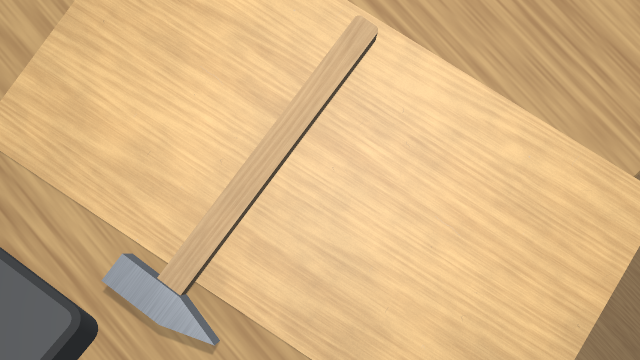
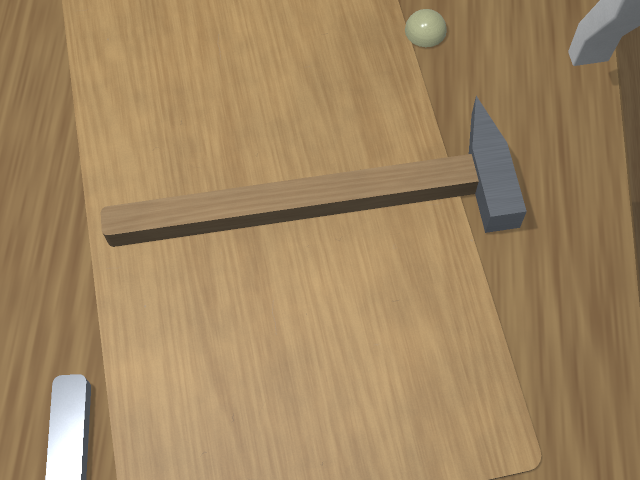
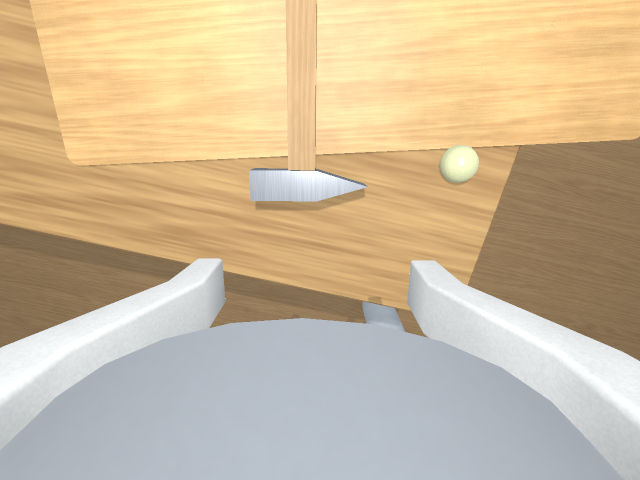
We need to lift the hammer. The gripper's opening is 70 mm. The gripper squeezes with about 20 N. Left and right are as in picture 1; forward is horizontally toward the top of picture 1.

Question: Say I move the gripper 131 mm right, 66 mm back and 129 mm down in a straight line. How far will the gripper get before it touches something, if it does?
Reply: All the way
